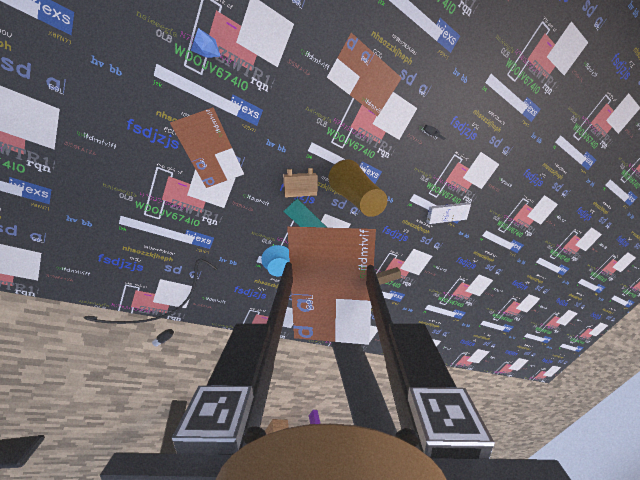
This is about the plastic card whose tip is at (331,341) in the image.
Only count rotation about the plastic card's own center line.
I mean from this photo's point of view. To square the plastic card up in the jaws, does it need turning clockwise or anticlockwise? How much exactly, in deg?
6° anticlockwise
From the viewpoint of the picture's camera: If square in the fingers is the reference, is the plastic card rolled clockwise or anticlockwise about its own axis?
clockwise
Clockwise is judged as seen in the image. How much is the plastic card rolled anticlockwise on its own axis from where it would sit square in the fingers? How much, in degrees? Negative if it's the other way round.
-6
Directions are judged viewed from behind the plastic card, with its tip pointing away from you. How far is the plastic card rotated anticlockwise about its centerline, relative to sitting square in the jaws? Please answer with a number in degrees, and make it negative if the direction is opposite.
-6
